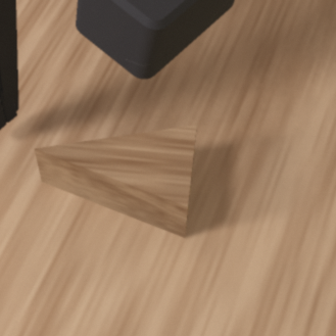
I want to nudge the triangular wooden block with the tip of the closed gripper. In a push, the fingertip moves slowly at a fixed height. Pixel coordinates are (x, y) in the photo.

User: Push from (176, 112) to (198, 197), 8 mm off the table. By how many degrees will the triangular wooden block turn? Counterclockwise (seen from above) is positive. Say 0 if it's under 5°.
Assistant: -51
